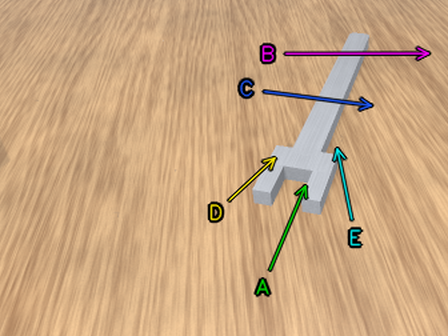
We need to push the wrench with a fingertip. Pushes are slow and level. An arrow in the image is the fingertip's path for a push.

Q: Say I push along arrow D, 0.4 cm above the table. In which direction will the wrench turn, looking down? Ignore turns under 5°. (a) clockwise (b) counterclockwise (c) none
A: c
